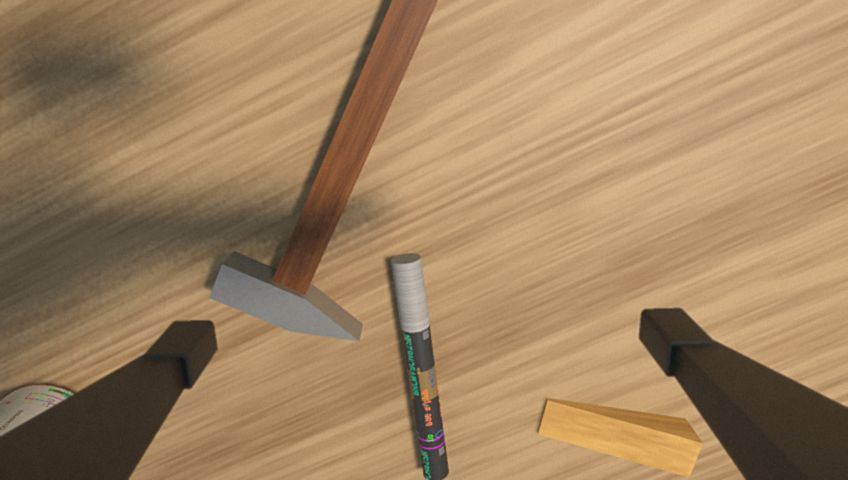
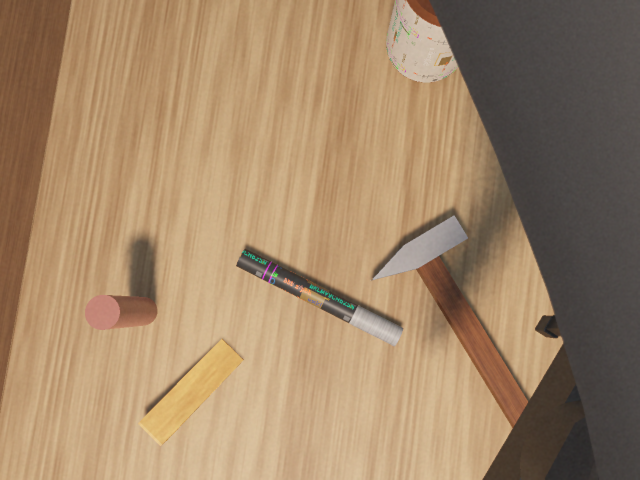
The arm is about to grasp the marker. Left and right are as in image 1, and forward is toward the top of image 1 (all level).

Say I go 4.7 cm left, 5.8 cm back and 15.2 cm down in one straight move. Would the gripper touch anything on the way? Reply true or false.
false
